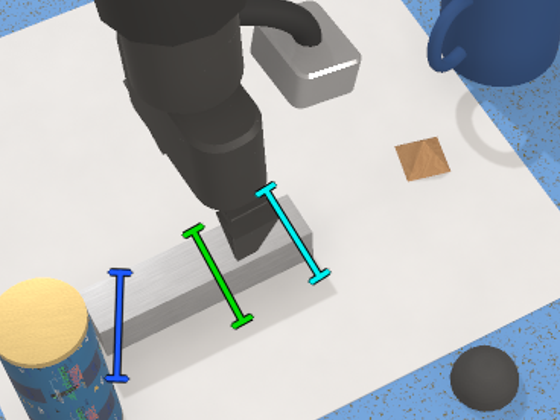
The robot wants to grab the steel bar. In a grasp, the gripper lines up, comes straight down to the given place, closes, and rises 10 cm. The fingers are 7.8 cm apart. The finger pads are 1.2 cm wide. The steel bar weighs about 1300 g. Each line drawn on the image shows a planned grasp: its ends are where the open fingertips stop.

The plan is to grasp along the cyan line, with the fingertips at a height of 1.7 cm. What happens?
It swings in the fingers, since they grip too far from its center of mass.
